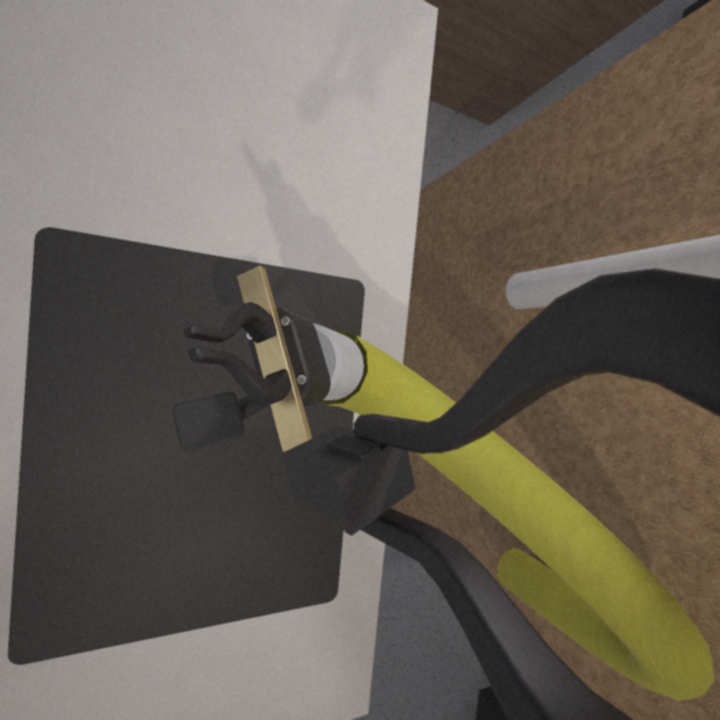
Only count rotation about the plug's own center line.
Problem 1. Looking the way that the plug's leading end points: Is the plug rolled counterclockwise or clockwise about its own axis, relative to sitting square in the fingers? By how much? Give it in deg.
Counterclockwise, 16°
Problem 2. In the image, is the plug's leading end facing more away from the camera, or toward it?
Away
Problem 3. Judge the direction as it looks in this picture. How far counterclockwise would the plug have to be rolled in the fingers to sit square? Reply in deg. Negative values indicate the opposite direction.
-16
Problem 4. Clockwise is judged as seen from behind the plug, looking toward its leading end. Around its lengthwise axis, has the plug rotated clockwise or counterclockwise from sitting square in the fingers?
Counterclockwise
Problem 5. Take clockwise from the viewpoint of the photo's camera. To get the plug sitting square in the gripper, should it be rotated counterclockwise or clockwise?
Clockwise
